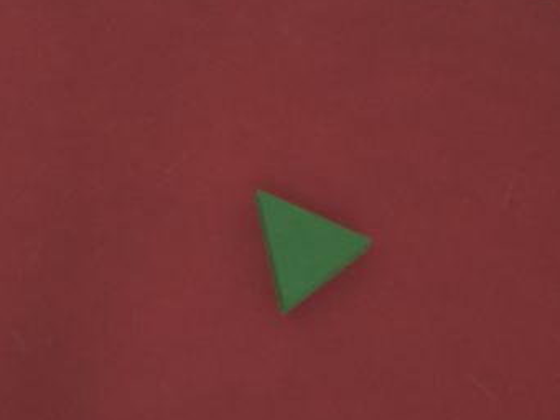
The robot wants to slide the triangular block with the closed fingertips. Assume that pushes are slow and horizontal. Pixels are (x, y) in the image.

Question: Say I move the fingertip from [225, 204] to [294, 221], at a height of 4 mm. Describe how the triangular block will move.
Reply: It slides, and turns clockwise by about 40° (seen from above).
